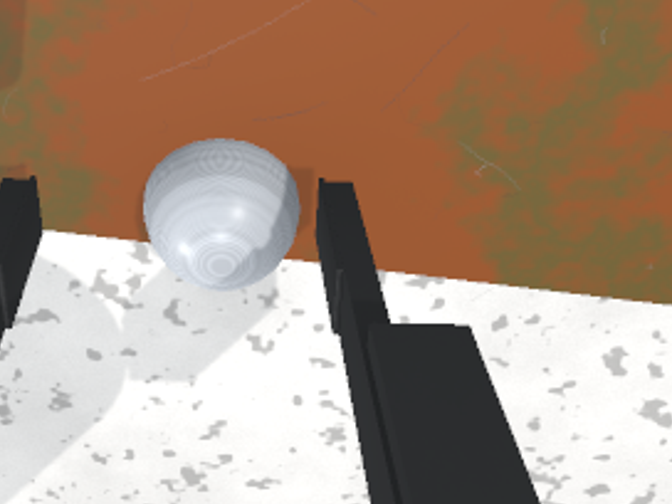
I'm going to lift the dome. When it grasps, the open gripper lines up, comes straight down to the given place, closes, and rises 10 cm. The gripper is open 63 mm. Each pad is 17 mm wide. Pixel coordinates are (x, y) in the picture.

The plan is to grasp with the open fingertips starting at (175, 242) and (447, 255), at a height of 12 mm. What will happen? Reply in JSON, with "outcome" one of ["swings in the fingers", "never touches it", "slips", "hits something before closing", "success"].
{"outcome": "hits something before closing"}
